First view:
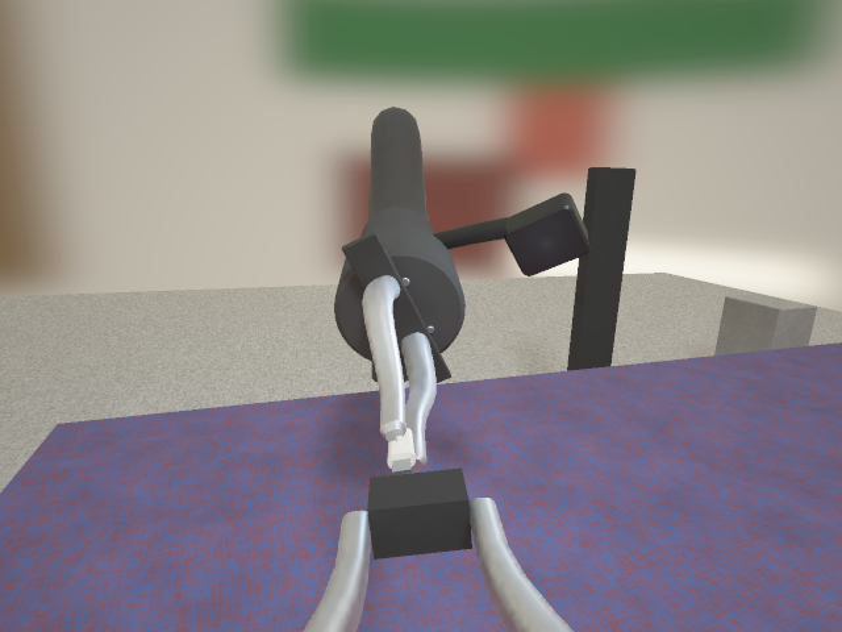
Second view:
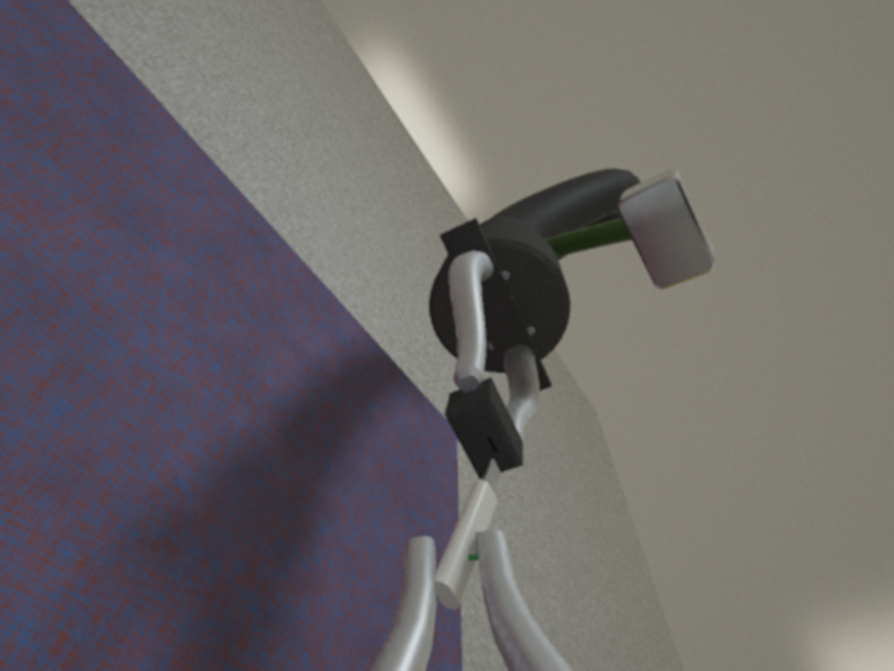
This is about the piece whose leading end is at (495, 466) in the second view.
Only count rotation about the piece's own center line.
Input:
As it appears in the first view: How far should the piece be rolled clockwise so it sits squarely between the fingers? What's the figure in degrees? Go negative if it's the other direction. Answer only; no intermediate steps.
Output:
-21

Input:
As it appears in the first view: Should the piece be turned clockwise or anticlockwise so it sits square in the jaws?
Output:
Anticlockwise

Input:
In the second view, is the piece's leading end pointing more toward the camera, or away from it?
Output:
Away

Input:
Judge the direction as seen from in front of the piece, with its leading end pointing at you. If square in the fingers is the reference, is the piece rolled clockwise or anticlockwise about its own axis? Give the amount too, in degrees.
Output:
Clockwise, 21°
